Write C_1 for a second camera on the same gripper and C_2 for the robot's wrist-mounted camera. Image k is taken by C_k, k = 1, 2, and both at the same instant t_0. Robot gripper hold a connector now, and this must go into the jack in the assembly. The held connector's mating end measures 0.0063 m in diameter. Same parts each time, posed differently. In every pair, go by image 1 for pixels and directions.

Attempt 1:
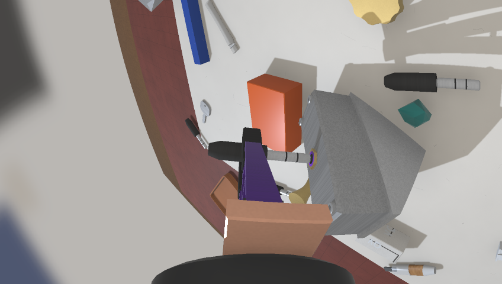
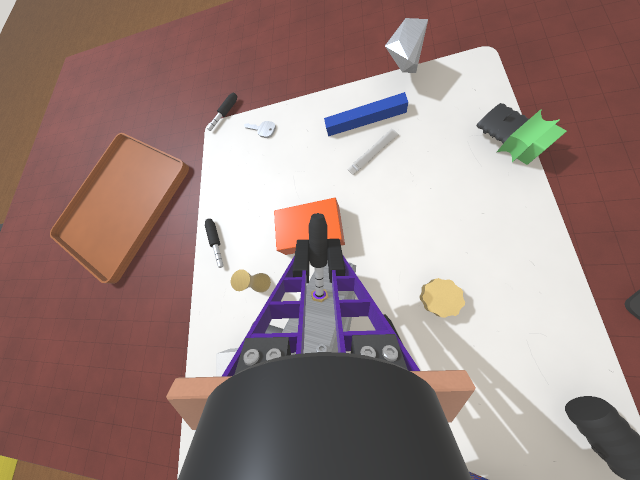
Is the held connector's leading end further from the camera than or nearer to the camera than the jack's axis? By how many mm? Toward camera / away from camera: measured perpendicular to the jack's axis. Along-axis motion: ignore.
0 mm
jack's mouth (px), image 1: x=311, y=158
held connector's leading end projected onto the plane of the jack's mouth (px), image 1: x=311, y=158

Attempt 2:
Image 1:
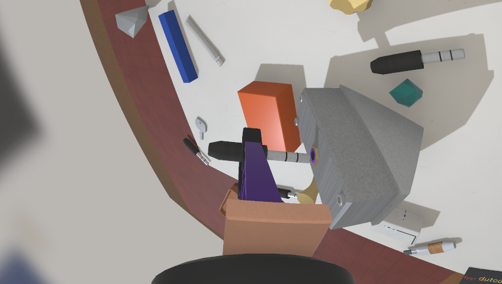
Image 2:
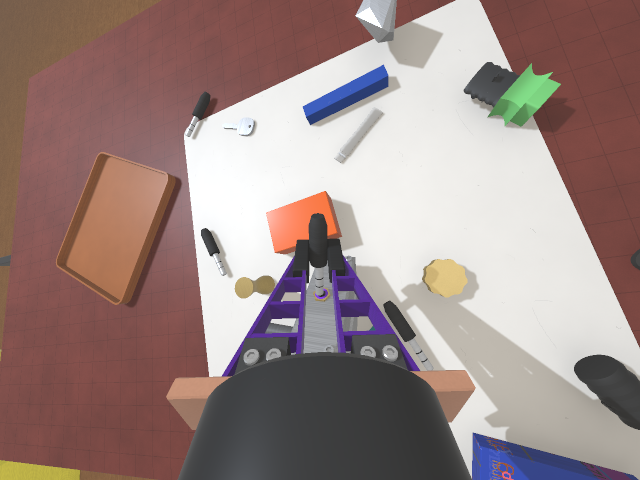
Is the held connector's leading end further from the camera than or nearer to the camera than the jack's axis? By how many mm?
0 mm
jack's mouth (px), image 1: x=312, y=155
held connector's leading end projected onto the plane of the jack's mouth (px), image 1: x=313, y=158

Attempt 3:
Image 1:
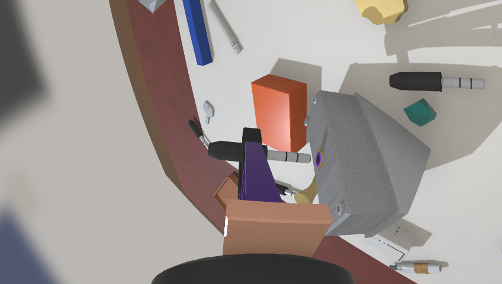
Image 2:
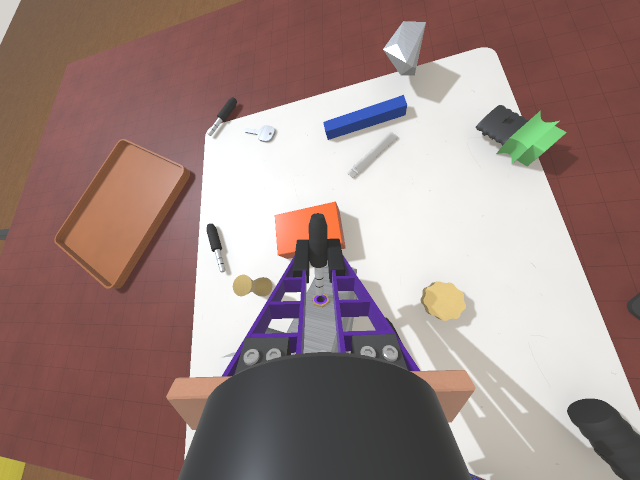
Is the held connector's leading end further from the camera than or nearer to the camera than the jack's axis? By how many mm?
further, 1 mm
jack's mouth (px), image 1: x=318, y=159
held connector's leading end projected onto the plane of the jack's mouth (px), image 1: x=317, y=159

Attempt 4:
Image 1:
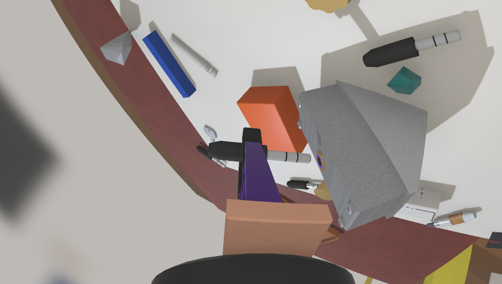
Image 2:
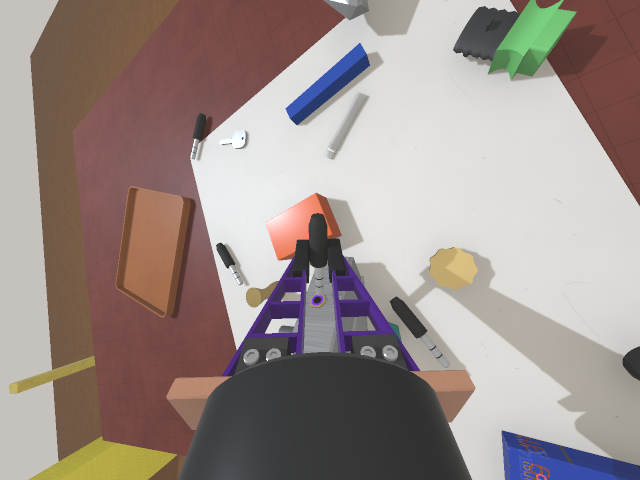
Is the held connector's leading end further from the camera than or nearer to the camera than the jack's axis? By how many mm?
nearer, 2 mm
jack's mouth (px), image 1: x=319, y=161
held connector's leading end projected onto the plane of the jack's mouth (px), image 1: x=318, y=156

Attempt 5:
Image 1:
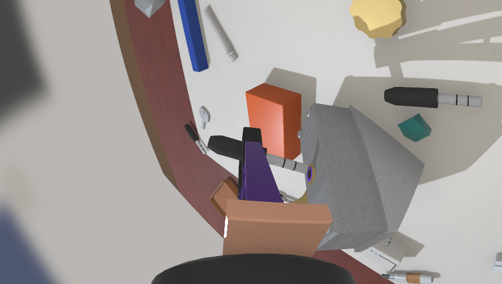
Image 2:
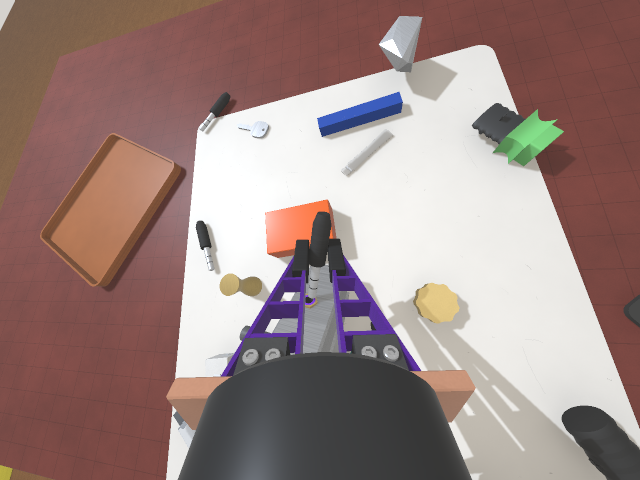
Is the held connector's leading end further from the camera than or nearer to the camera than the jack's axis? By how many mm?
0 mm
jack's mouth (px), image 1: x=309, y=174
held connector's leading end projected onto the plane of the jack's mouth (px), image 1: x=310, y=169
